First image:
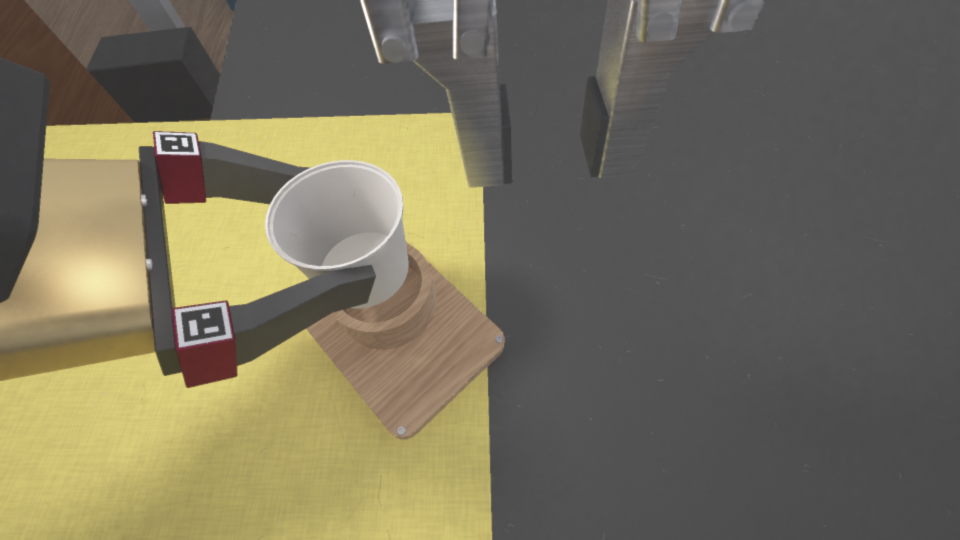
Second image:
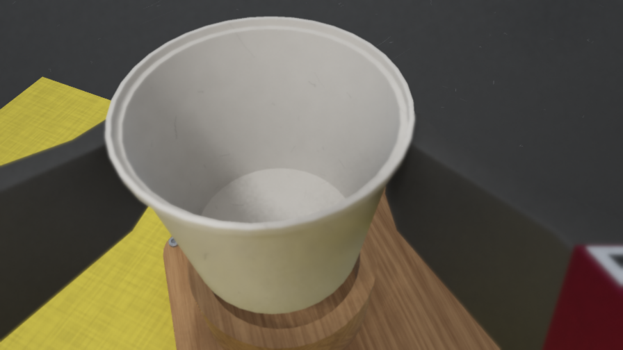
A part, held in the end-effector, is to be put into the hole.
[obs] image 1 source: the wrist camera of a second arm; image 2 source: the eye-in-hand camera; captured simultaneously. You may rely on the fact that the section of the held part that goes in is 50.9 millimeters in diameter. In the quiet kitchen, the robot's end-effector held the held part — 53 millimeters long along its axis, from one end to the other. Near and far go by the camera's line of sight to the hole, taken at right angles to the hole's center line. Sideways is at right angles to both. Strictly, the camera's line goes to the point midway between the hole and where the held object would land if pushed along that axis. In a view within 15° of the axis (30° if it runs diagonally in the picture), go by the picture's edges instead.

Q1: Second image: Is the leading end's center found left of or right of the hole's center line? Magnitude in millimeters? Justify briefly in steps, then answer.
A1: Leading end at (277, 232), hole at (282, 251)
Gap along the axis ≈ 19.1 mm
Pushed straight in, it lands at (280, 261)
Its miss has a component of 3.5 px left
Scale that way ≈ 2.95 px/mm
Offset = 3.5 / 2.95 = 1.2 mm
Final answer: Left, 1.2 mm
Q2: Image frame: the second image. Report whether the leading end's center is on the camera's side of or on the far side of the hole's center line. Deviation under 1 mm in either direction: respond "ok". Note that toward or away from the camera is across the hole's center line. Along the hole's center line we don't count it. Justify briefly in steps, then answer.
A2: The second image: leading end at (277, 232), hole at (282, 251)
The first image: leading end at (364, 268), hole at (378, 282)
Let g be the gap along the axis, d the offset away from the second image's camera, and s the offset to the right in the second image
s ≈ -1.2 mm
In the second image it looks 6.0 mm out along the axis: 0.48 g + 0.87 d + 0.01 s = 6.0
In the first image it looks -3.8 mm across the axis (right is positive): 1.0 d + 0.08 s = -3.8
Solving: g = 19.2 mm, d = -3.7 mm
Final answer: Camera's side
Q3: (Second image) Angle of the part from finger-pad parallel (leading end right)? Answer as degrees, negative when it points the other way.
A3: 0
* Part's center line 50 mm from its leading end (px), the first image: (336, 214)
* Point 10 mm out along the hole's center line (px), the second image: (281, 236)
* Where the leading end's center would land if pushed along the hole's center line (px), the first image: (372, 284)
